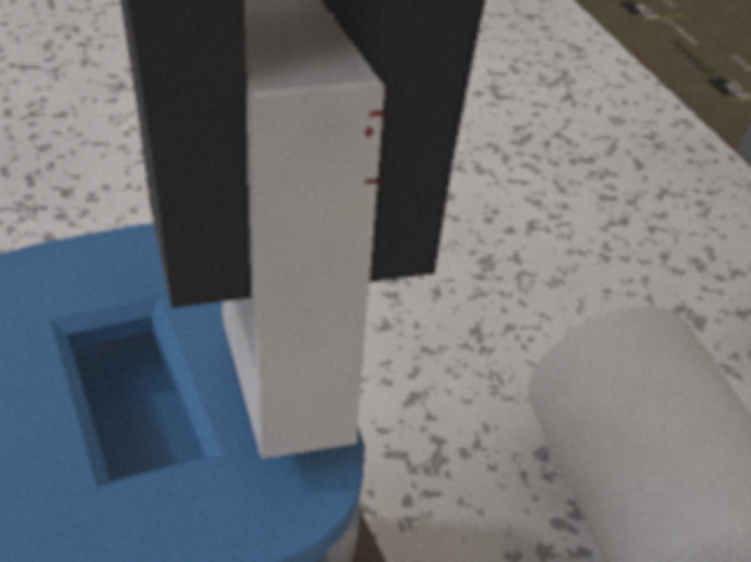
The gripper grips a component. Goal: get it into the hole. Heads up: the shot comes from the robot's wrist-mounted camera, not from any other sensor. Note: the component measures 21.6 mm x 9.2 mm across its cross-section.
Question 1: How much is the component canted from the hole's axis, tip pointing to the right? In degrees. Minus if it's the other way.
+1
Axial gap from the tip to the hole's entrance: 3.2 mm
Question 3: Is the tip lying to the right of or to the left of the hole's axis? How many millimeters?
Right, 16.2 mm
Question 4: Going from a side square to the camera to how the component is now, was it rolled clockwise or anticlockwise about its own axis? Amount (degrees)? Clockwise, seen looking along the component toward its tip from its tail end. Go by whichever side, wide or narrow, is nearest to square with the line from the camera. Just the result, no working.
Anticlockwise, 12 degrees
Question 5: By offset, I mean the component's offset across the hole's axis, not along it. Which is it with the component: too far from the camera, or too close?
Too close to the camera, 3.6 mm.
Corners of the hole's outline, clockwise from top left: (65, 324), (150, 306), (205, 448), (108, 473)
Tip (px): (284, 379)
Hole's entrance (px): (131, 383)
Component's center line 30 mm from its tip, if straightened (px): (297, 117)
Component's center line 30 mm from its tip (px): (284, 98)
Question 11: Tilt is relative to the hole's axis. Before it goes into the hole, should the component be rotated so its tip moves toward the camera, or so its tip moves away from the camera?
It should be rotated so its tip moves away from the camera.
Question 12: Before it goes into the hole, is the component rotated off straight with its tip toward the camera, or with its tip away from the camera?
It's rotated with its tip toward the camera.
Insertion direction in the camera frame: [-0.03, 0.66, 0.75]
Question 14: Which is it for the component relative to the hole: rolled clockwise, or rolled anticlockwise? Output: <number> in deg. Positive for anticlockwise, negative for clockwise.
-8
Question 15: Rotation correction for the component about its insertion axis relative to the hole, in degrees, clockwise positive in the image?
-8
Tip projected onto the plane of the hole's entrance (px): (283, 400)
